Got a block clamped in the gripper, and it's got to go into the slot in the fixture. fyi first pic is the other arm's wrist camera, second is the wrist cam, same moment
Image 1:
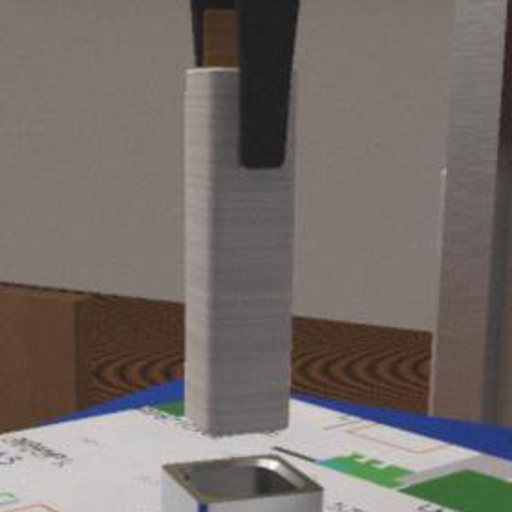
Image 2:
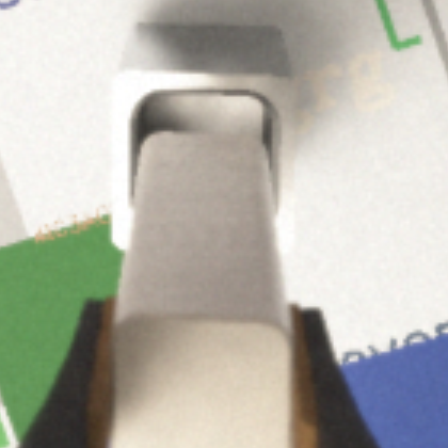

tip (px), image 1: (236, 423)
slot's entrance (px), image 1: (240, 477)
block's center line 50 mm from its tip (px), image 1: (239, 181)
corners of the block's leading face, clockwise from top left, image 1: (184, 416), (259, 409), (290, 430), (211, 437)
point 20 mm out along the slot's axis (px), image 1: (242, 385)
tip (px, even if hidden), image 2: (203, 193)
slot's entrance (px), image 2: (203, 163)
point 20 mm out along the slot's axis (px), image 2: (203, 202)
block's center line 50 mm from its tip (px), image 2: (202, 324)
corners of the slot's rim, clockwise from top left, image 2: (136, 94), (272, 98), (271, 231), (135, 227)
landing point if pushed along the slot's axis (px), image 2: (203, 170)
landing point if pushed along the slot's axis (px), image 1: (235, 477)

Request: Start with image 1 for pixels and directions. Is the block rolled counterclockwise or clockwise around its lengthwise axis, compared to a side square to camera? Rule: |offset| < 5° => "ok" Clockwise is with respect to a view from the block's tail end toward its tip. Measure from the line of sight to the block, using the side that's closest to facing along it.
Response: counterclockwise

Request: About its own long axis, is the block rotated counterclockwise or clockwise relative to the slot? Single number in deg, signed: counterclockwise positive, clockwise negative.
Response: 0

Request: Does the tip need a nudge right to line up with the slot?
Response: yes

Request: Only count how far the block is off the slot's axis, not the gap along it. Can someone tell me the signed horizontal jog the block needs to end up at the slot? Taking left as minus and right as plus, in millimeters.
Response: +1.1 mm
